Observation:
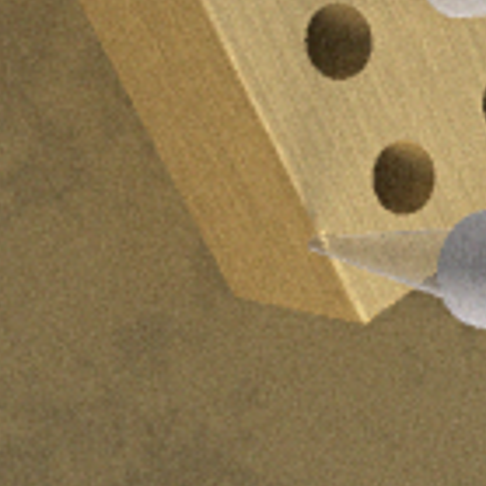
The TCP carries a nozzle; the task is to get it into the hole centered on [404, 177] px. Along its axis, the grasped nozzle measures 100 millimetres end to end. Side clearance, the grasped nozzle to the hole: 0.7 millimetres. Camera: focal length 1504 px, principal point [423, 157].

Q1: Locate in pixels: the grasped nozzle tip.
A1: [314, 243]

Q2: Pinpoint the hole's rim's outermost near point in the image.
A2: [371, 174]

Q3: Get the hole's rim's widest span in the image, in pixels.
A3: 75 px

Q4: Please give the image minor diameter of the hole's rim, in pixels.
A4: 63 px

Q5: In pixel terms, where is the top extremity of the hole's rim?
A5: [407, 140]

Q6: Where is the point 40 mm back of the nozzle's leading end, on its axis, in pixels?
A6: [459, 264]

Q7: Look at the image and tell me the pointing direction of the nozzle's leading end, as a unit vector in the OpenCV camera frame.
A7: [-0.55, -0.02, 0.84]

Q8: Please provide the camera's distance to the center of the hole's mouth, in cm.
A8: 24.6 cm

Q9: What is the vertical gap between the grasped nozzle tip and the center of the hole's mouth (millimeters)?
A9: 1.6 mm

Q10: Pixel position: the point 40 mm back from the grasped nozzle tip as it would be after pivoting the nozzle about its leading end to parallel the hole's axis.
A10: [458, 263]

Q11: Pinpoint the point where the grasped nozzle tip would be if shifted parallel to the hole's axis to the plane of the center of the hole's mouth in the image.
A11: [309, 242]

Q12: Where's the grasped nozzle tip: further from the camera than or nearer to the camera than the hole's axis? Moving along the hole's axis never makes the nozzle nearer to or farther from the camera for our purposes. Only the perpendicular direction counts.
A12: nearer

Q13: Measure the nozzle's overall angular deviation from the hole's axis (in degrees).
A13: 0.3°

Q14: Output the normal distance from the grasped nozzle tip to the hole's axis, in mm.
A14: 20.3 mm
